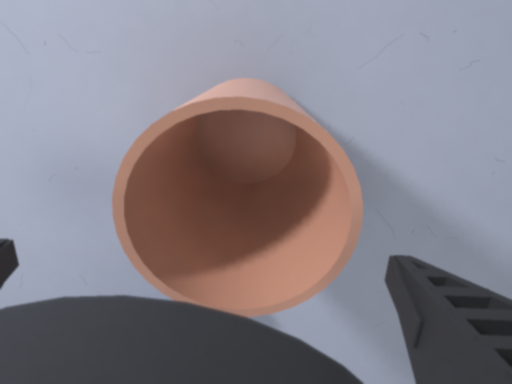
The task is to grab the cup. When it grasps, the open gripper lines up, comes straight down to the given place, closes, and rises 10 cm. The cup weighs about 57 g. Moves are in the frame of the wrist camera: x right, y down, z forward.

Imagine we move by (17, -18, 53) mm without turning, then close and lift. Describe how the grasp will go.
A finger hits the cup on the way in.
